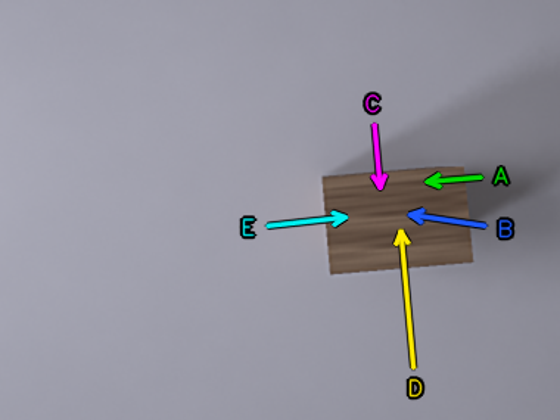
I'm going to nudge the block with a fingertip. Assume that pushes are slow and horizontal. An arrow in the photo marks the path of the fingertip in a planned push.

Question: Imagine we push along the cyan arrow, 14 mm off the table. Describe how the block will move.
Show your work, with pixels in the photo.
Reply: The push goes from [268, 225] to [345, 217].
In the photo, it goes mostly right.
The center of mass is at [387, 213].
The push's line passes through the center of mass.
Pushing right, through the center of mass, slides it with almost no turn.
Answer: It slides along with almost no turn.
